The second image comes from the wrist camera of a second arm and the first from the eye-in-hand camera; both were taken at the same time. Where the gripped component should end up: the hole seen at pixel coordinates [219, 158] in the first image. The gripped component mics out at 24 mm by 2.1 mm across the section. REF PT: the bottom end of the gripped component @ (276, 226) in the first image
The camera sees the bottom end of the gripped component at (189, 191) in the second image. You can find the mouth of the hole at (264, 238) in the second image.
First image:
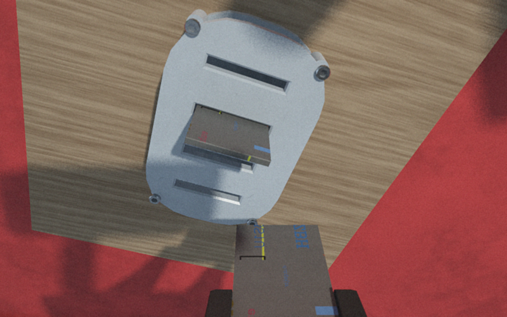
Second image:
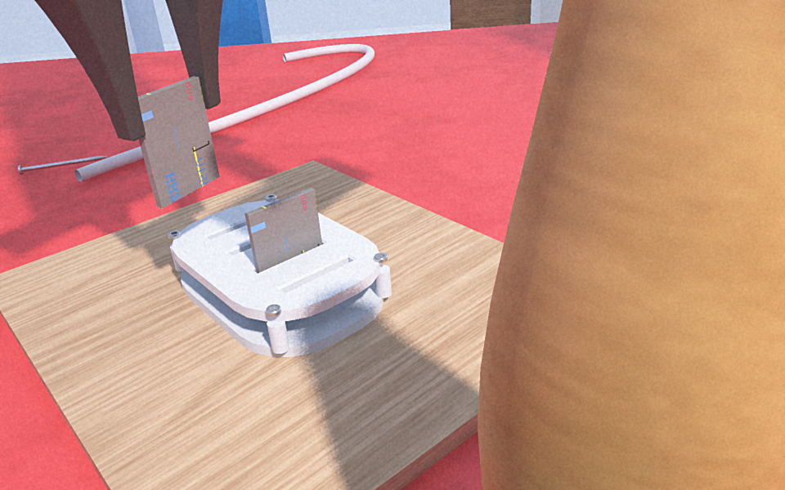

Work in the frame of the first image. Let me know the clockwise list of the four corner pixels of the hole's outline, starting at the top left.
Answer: (184, 145), (255, 164), (252, 172), (182, 152)

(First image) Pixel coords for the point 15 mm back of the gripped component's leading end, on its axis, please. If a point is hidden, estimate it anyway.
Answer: (280, 269)

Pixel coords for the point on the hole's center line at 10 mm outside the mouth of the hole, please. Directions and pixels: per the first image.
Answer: (216, 176)

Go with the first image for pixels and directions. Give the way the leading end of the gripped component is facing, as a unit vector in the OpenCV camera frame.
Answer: [0.00, -0.55, 0.83]

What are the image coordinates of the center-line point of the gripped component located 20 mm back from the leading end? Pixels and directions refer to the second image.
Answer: (174, 128)

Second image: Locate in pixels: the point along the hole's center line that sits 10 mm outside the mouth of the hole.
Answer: (259, 212)

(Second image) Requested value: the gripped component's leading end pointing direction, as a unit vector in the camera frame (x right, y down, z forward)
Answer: [0.07, 0.87, 0.49]

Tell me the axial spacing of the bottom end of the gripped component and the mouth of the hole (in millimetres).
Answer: 24.1

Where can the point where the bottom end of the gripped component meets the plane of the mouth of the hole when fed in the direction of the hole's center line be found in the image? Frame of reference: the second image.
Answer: (206, 260)

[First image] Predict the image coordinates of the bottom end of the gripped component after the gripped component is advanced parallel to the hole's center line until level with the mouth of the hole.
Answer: (272, 177)

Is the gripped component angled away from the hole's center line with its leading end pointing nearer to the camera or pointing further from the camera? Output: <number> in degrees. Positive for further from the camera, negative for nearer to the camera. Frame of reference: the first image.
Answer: 0

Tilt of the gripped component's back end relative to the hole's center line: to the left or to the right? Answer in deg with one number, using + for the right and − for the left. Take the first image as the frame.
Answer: 0

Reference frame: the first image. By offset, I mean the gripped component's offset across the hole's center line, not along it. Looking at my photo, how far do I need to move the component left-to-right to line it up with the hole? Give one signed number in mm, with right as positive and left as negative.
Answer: -19.2 mm

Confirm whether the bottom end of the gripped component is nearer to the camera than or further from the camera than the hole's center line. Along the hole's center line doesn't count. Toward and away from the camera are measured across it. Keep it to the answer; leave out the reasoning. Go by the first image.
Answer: further

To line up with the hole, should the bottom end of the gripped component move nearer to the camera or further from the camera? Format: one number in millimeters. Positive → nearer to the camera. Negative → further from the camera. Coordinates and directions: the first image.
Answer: 7.5

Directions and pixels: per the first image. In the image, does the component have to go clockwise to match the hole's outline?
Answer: Yes.

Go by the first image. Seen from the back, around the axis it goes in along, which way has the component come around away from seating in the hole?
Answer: Counterclockwise
